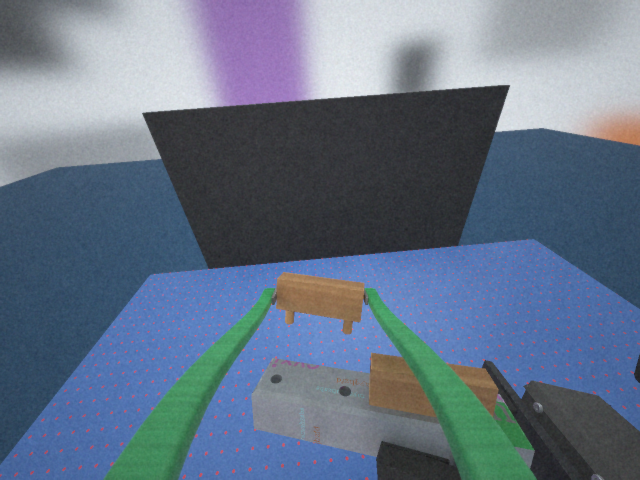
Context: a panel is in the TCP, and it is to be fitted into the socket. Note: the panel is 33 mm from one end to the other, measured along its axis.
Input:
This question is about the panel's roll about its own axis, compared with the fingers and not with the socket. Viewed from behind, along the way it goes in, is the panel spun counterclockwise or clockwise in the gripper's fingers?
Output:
clockwise
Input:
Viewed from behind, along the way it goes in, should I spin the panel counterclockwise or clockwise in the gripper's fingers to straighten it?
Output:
counterclockwise
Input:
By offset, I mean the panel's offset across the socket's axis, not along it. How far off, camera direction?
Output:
30.3 mm too far from the camera.
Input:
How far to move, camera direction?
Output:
30.3 mm toward the camera.
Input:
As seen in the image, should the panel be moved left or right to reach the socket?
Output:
Left
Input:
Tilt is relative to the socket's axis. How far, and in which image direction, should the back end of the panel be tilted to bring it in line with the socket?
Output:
4° to the left
